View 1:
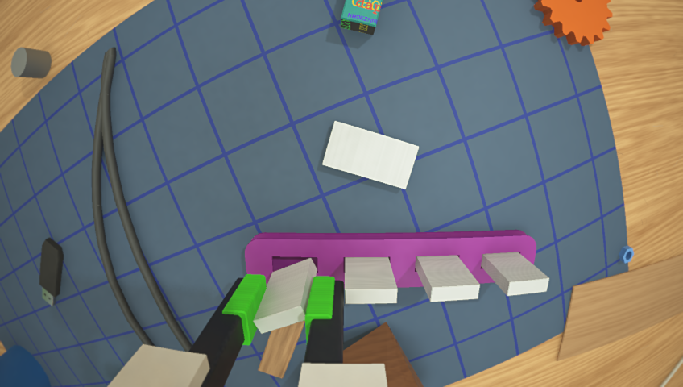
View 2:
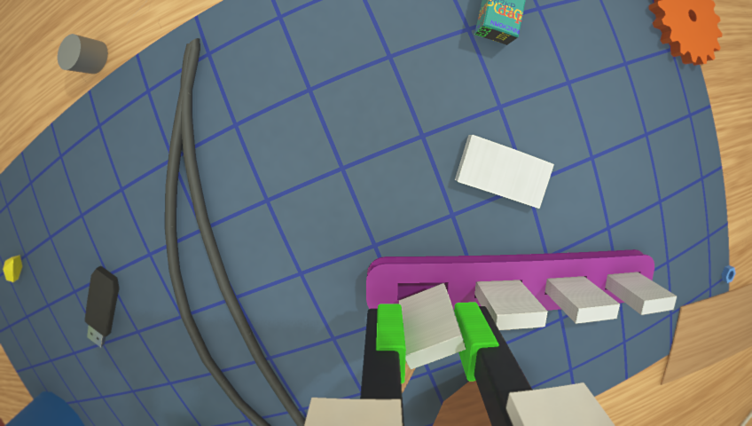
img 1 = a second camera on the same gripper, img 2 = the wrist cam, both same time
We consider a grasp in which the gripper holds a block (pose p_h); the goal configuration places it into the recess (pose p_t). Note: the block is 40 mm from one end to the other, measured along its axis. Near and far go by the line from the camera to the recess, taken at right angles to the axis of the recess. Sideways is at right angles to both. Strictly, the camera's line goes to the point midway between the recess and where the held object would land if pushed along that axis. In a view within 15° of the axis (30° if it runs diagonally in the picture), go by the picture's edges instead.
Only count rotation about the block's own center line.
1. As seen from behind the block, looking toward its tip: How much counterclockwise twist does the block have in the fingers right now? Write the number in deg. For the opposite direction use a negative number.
+23
